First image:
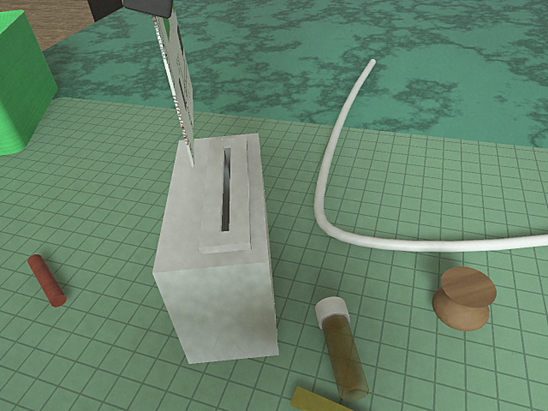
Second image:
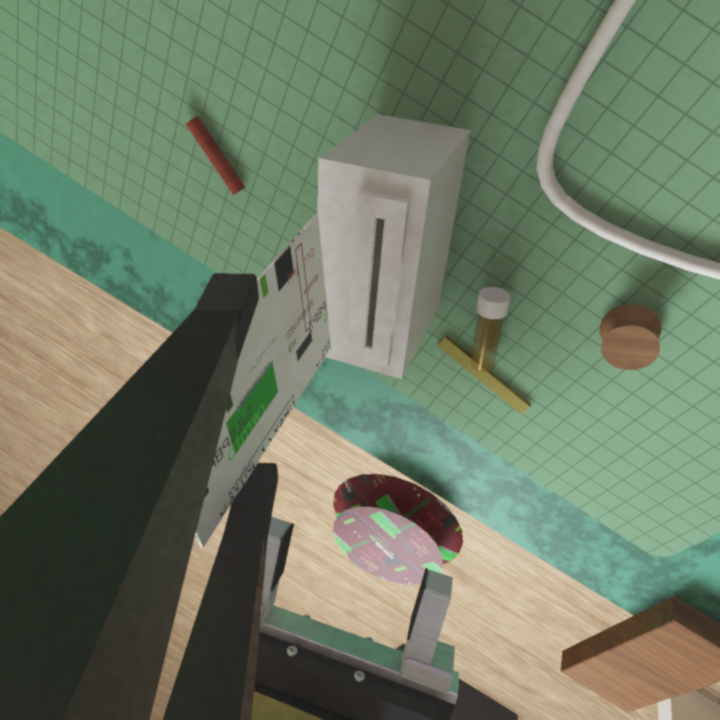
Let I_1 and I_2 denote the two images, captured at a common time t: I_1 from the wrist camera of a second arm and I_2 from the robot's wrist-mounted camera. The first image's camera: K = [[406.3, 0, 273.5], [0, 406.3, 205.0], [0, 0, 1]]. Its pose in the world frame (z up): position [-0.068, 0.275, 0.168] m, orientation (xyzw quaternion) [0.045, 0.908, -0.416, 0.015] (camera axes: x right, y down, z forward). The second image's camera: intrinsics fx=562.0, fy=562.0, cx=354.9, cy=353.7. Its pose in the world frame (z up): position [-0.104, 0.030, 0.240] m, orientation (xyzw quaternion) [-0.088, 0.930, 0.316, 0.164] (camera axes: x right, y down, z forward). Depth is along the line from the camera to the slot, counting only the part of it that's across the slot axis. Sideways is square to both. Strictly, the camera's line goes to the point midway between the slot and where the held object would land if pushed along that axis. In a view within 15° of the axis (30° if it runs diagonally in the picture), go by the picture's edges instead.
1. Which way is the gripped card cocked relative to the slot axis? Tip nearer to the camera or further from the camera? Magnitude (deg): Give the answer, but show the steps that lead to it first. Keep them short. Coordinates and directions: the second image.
Tip at (324, 286)
50 mm back along its center line: (251, 384)
If it were straight, that would be at (250, 373)
The difference has a component of 9.0 px further from the camera
At about 2.37 px/mm, that's 9.0 / 2.37 = 3.8 mm
Its tail end leans asin(3.8 / 50) = 4° that way, so its tip points nearer to the camera
Final answer: 4° nearer
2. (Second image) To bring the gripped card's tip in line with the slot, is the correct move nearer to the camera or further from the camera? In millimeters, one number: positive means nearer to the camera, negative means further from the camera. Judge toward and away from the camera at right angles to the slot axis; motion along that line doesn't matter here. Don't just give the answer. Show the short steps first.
The second image: tip at (324, 286), slot at (373, 288)
The first image: tip at (192, 124), slot at (226, 183)
Let g be the gap along the axis, d the offset away from the second image's camera, and s the offset to the right in the second image
s ≈ -14.2 mm
In the second image it looks 9.4 mm out along the axis: 0.58 g + 0.82 d + 0.05 s = 9.4
In the first image it looks 25.4 mm out along the axis: 0.8 g - 0.48 d - 0.35 s = 25.4
Solving: g = 23.1 mm, d = -4.0 mm
Final answer: -4.0
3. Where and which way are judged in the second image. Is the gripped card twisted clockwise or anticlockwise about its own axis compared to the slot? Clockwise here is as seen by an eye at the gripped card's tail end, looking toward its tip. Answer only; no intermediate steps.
anticlockwise
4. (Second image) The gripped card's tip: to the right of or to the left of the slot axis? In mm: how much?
14.2 mm left
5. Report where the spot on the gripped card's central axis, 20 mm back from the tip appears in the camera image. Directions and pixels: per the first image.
(181, 77)
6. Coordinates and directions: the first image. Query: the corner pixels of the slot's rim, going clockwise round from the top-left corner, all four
(224, 147), (230, 146), (228, 229), (221, 230)
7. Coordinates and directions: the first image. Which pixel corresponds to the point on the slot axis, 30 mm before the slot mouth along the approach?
(214, 118)
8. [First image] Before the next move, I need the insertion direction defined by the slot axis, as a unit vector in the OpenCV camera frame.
[0.06, 0.75, 0.65]
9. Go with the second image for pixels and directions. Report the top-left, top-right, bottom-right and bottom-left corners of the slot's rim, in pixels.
(376, 218), (384, 219), (371, 348), (365, 346)
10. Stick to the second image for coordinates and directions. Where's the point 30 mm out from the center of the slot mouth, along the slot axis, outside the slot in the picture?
(343, 330)
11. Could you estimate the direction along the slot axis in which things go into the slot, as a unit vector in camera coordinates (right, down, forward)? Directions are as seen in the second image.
[0.36, -0.56, 0.75]
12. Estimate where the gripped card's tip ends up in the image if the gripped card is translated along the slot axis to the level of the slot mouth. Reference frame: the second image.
(349, 257)
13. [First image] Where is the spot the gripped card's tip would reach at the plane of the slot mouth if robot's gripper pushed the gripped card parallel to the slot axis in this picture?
(202, 171)
